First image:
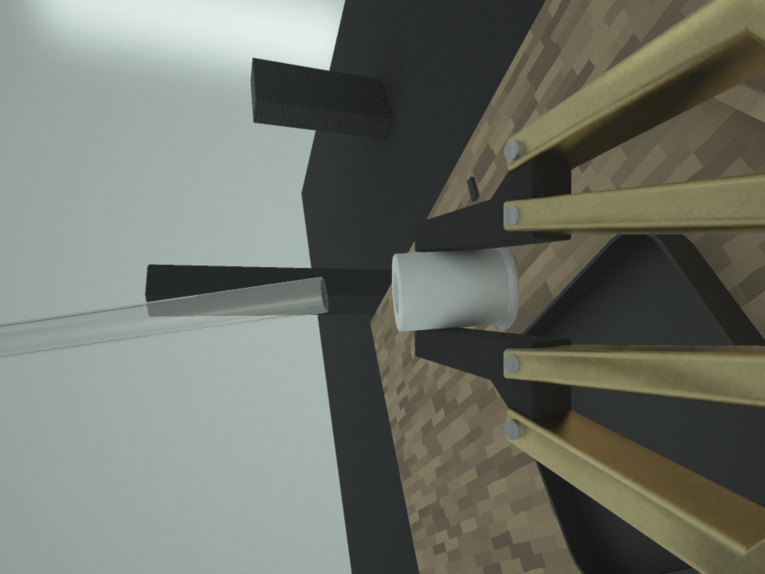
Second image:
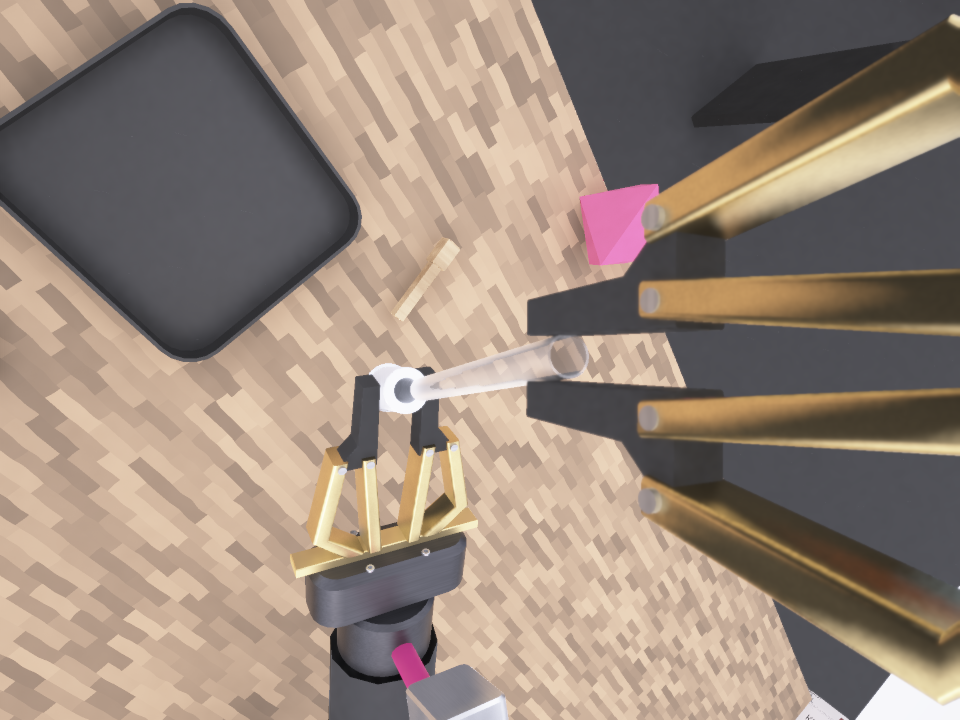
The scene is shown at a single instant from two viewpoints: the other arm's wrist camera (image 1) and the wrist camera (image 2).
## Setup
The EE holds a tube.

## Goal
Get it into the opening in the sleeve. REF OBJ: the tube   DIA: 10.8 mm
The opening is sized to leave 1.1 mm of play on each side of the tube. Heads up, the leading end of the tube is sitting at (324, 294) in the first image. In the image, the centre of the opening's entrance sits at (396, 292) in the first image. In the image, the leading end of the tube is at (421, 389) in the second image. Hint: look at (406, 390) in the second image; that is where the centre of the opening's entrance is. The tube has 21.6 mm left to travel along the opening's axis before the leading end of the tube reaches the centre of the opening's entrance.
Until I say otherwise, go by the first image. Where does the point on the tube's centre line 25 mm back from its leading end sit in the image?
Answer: (242, 306)
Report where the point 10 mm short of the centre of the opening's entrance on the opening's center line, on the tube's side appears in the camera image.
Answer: (362, 294)
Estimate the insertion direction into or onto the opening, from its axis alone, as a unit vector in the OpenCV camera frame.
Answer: [0.99, -0.06, 0.08]
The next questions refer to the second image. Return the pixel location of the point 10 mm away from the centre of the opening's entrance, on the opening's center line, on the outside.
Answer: (412, 391)
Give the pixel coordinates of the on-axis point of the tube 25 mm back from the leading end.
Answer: (435, 386)
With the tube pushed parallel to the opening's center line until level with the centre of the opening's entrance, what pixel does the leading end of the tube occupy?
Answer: (407, 387)
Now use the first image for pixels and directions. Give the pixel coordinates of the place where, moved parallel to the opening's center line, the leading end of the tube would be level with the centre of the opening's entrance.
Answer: (395, 290)
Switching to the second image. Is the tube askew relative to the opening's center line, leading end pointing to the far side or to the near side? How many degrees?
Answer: 6 degrees to the far side
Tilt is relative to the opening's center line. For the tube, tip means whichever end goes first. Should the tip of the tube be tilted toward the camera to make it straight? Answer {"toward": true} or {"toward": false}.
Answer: {"toward": true}
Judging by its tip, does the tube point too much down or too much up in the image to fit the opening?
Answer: down
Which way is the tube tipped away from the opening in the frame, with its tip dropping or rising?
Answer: dropping
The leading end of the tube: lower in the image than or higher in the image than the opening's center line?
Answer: Higher
